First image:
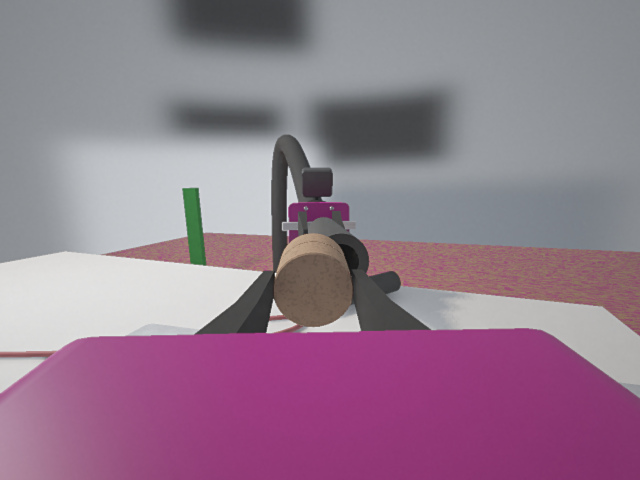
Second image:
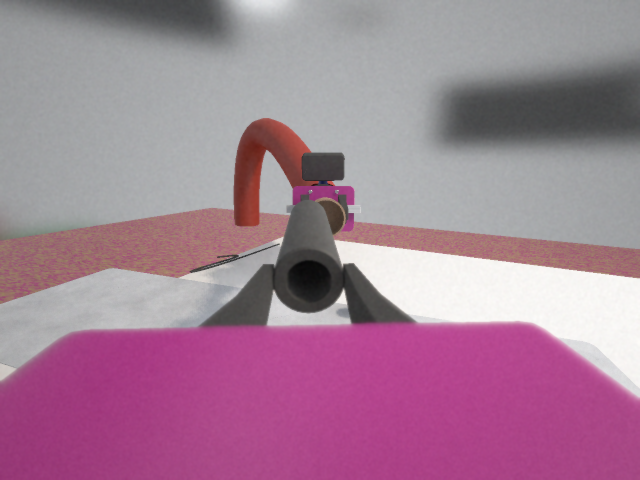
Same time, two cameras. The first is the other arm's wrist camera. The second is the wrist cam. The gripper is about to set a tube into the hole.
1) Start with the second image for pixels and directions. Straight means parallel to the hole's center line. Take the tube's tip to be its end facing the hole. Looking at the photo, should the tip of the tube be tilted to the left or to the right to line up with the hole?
To the right.
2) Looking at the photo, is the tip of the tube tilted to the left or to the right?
To the left.
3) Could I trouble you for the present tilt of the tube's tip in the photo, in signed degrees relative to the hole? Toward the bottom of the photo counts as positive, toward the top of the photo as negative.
-7°
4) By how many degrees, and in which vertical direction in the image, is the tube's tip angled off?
7° up
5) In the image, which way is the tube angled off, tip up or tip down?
Tip up
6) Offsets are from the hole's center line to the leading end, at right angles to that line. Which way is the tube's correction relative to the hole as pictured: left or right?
Right
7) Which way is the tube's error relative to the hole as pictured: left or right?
Left
